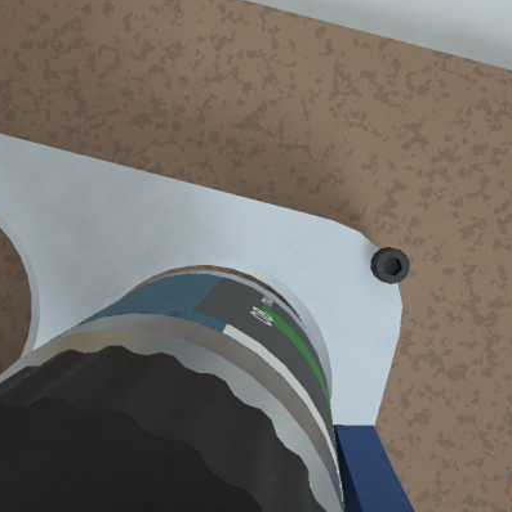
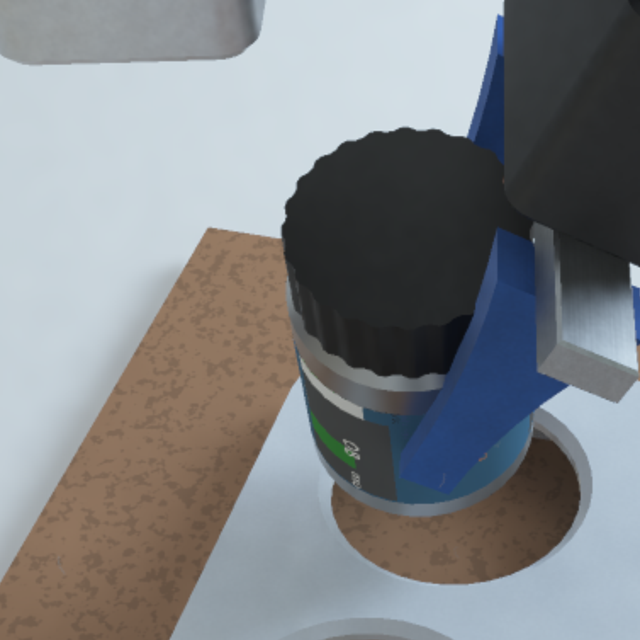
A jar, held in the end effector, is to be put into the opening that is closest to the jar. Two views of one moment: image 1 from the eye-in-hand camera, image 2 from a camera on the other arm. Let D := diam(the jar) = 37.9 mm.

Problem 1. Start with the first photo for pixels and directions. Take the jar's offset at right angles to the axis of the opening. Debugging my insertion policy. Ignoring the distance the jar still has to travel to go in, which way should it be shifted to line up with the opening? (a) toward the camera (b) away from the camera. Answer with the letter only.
b
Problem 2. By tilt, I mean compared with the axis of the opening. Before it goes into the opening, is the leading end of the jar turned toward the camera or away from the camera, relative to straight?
away
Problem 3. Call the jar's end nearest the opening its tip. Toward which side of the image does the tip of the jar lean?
Right
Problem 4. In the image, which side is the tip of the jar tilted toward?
Right
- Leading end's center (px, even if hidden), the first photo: (206, 384)
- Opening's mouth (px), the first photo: (203, 384)
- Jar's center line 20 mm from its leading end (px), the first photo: (178, 440)
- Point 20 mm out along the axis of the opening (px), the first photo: (210, 431)
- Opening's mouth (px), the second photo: (455, 481)
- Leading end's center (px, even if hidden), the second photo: (422, 425)
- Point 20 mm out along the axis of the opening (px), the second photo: (452, 399)
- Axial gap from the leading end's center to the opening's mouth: 14 mm
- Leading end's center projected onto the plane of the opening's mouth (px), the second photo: (426, 483)
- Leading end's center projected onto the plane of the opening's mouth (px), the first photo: (201, 356)
